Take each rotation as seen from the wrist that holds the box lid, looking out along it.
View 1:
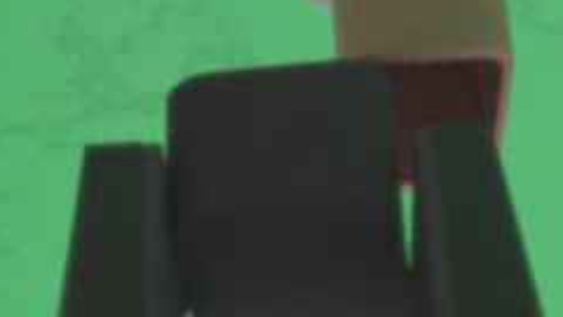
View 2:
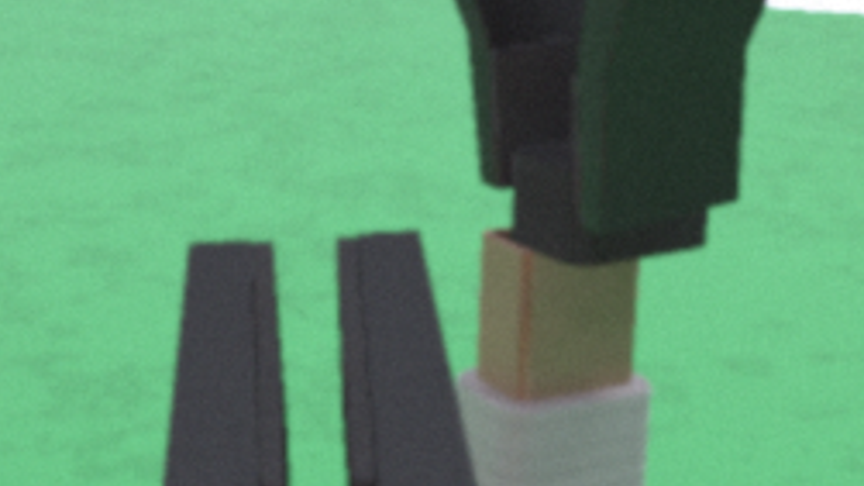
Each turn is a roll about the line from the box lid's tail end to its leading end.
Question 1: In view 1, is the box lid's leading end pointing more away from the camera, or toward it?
away
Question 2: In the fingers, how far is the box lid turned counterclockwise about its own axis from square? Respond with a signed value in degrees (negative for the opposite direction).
4
